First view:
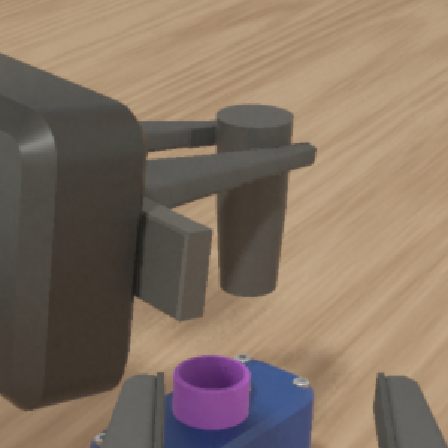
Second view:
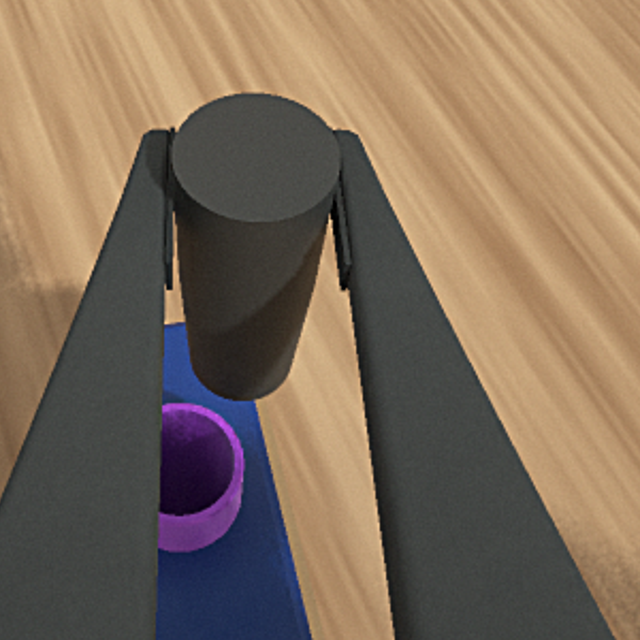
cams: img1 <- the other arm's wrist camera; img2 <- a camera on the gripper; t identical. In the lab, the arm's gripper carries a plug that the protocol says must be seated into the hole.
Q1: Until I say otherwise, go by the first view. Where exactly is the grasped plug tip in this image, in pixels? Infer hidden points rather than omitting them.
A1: (247, 284)

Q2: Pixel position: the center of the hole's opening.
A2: (211, 372)

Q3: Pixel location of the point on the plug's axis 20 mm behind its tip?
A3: (251, 205)

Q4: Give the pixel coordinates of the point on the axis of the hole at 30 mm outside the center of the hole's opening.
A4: (214, 263)

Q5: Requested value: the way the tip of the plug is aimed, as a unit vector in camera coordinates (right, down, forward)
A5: [-0.02, 0.86, 0.50]

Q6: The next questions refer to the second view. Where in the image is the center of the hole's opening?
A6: (179, 461)

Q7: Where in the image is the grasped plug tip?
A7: (241, 354)

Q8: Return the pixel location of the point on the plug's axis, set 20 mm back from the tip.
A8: (247, 270)

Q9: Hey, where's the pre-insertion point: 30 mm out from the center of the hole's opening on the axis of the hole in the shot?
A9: (177, 363)

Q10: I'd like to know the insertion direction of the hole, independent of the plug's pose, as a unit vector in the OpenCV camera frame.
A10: [0.00, 0.65, 0.76]

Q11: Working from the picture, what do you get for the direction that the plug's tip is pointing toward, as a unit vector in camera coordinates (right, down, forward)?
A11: [0.00, 0.65, 0.76]

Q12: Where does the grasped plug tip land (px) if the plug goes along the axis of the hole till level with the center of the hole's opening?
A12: (234, 440)

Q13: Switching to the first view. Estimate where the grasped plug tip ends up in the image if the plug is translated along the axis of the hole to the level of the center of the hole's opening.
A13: (243, 381)

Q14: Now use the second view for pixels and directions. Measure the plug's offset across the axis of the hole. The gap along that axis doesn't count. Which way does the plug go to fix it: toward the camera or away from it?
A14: Toward the camera, 4 mm.

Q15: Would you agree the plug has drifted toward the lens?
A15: No

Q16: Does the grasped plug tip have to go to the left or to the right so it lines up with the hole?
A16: left

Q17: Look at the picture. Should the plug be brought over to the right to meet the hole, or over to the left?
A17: left

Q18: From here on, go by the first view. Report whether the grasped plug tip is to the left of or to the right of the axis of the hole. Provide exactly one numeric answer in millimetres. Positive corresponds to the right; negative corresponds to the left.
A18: 8

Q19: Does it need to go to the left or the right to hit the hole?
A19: left

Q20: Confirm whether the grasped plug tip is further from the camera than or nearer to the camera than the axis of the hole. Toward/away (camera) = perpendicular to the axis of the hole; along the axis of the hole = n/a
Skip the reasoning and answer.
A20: nearer

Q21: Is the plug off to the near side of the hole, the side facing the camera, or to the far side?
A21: near
